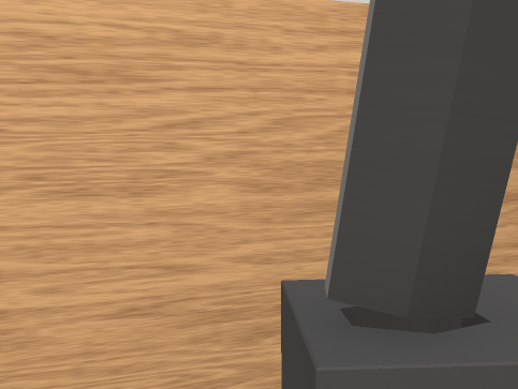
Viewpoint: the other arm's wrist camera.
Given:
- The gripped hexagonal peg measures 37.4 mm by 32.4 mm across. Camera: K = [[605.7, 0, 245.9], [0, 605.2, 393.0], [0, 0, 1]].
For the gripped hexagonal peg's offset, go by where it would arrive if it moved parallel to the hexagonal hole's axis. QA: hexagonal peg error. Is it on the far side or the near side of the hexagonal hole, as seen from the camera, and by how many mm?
Near side, 10 mm
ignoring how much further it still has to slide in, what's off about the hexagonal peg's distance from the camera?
it's too close
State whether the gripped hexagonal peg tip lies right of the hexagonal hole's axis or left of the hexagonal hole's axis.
Left
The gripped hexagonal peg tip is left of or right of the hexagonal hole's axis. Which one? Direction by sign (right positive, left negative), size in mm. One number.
-4
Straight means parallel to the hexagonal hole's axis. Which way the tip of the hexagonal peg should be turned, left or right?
It should be turned to the right.
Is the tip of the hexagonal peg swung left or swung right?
It's swung left.
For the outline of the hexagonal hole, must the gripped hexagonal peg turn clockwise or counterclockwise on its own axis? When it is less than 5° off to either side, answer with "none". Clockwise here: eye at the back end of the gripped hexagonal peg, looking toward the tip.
Counterclockwise
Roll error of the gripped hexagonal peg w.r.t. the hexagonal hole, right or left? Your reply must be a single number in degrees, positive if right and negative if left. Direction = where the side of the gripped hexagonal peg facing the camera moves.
-6
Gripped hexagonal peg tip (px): (394, 300)
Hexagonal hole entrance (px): (410, 314)
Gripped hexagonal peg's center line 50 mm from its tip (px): (441, 63)
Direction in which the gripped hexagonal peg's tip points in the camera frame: [-0.11, 0.93, 0.34]
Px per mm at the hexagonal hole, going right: 4.1
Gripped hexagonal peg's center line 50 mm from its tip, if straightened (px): (408, 61)
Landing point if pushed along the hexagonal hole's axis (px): (392, 323)
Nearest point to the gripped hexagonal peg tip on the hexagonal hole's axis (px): (412, 293)
